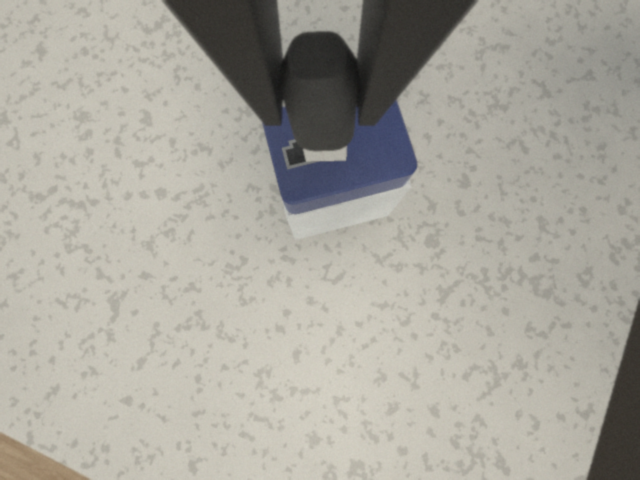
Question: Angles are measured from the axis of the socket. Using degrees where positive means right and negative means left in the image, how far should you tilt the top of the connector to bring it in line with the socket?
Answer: 3°
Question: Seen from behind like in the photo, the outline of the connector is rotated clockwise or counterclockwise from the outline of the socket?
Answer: clockwise
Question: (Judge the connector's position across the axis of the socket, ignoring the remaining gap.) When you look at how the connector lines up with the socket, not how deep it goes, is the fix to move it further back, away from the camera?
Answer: Yes
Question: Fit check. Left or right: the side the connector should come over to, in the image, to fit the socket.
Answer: Left
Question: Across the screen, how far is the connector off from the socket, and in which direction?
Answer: 8.1 mm to the right
